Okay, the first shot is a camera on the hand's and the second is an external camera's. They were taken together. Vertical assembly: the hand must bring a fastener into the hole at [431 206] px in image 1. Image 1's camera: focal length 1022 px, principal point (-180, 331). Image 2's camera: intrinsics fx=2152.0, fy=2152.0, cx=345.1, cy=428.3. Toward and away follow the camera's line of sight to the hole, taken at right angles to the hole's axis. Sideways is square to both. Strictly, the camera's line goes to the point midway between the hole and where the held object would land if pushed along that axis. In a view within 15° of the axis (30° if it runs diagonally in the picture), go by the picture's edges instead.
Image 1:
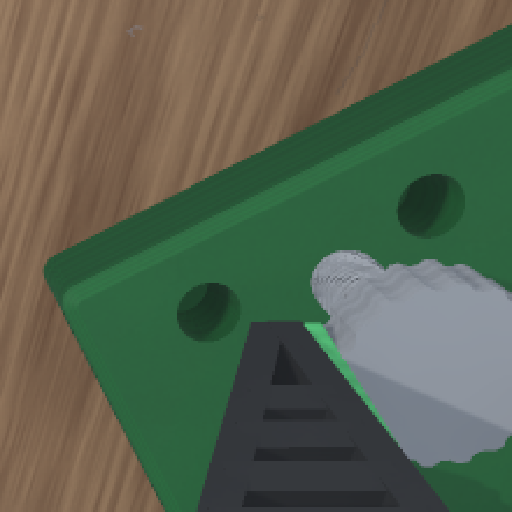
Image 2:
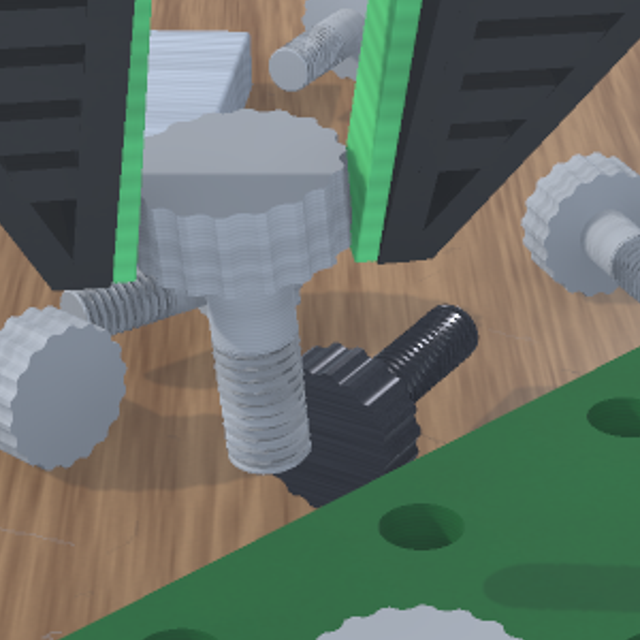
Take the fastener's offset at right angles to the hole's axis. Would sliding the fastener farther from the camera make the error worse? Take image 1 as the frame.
No
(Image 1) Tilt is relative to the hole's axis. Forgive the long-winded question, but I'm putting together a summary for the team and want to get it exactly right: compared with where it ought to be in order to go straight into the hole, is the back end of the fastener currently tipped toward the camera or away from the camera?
Toward
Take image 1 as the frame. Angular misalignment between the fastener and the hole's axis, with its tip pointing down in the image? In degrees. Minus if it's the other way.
-6
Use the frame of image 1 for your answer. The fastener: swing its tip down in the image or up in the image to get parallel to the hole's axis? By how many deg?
Down, 6 deg
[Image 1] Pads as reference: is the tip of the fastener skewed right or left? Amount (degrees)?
Right, 8 deg
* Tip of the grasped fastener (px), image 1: (343, 279)
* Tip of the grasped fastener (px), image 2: (269, 451)
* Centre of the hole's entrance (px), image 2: (421, 526)
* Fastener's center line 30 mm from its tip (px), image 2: (234, 166)
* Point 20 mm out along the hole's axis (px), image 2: (421, 350)
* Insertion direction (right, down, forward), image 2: [0.02, 0.87, 0.50]
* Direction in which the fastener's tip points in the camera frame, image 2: [0.08, 0.81, 0.58]
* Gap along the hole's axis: 15 mm
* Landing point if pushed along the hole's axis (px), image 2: (274, 586)
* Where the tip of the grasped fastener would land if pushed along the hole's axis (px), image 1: (297, 253)
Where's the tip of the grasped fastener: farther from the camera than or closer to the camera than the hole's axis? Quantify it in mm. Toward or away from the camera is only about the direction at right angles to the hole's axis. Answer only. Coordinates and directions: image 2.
Closer, 10 mm
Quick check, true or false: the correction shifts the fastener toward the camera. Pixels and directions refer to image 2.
False
